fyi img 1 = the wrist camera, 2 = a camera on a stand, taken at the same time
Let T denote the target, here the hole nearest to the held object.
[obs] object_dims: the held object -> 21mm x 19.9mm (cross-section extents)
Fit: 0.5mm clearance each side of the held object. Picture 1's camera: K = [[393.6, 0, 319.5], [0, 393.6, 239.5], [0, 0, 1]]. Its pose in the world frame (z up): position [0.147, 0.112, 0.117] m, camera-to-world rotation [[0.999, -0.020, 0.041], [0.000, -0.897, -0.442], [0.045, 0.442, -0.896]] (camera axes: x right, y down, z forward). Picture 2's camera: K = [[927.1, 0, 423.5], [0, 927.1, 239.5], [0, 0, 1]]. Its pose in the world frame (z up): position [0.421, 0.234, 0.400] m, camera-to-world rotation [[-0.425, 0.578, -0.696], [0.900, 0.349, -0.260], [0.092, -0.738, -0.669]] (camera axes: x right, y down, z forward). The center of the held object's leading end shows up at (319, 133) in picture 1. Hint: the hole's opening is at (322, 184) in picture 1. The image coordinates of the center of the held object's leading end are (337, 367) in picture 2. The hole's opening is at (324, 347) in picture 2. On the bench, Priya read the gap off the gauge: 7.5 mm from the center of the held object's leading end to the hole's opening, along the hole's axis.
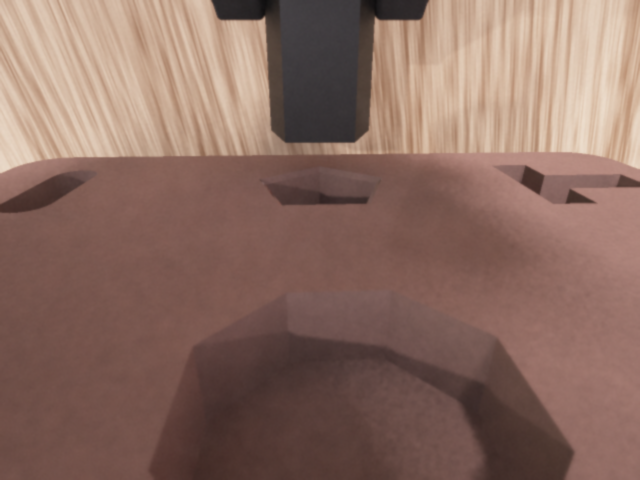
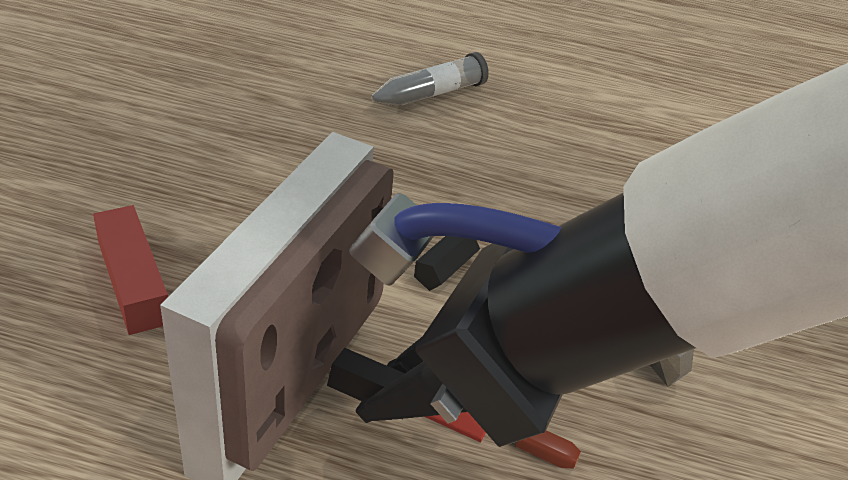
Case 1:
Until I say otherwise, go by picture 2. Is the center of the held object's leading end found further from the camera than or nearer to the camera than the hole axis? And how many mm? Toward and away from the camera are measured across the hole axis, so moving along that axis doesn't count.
Further, 8.5 mm
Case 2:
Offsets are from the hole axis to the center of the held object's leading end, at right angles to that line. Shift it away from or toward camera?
Toward
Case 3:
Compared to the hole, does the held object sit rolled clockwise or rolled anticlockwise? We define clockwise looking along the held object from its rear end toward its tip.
Clockwise
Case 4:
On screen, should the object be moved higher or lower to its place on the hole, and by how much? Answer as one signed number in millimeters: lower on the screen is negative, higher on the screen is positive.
+6.5 mm
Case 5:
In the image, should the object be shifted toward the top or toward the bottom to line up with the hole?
Toward the top
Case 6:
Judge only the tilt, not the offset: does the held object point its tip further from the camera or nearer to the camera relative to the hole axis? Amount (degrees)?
0°
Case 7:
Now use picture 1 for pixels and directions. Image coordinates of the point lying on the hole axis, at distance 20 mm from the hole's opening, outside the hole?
(322, 70)
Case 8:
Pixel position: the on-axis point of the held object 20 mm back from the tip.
(319, 22)
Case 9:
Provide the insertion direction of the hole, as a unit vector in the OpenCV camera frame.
[0.00, 0.90, 0.44]
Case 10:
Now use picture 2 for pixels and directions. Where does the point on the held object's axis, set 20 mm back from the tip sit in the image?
(372, 383)
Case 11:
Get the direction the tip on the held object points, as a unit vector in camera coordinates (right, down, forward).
[-0.90, -0.35, 0.26]
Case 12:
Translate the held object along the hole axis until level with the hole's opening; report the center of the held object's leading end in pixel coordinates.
(324, 361)
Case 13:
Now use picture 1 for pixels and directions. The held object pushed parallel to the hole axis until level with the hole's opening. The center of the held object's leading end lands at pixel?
(319, 168)
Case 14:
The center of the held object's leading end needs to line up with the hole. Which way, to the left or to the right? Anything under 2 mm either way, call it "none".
none
